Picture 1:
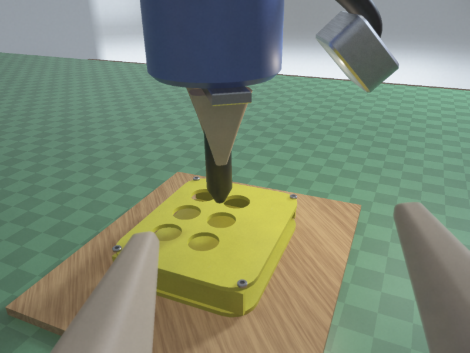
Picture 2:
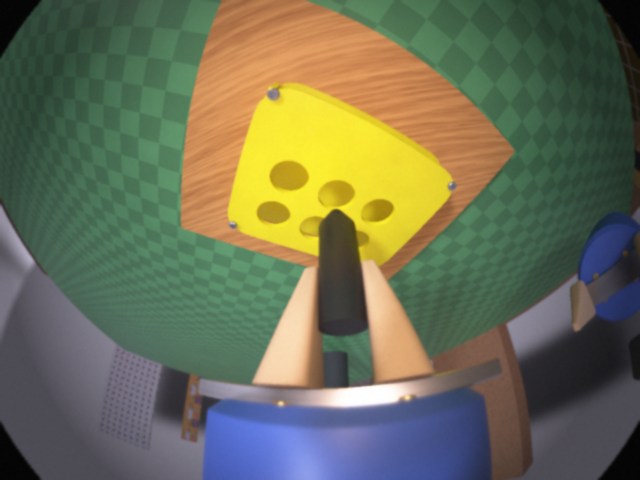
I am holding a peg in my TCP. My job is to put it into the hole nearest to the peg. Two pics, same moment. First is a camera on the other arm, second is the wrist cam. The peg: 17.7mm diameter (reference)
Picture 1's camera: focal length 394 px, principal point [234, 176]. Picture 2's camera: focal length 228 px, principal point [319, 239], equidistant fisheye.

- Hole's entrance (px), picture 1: [221, 219]
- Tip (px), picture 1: [220, 200]
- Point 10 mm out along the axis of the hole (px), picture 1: [220, 207]
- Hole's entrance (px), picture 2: [336, 195]
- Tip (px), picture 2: [336, 213]
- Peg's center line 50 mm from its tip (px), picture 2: [342, 303]
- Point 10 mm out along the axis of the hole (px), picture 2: [337, 207]
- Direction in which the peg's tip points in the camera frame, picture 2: [0.00, -0.73, 0.68]
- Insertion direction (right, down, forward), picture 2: [0.01, -0.73, 0.69]
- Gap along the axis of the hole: 14.9 mm
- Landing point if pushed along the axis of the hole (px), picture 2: [334, 196]
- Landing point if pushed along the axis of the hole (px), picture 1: [220, 219]

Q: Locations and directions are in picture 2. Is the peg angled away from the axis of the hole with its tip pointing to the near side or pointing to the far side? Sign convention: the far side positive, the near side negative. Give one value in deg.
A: 0
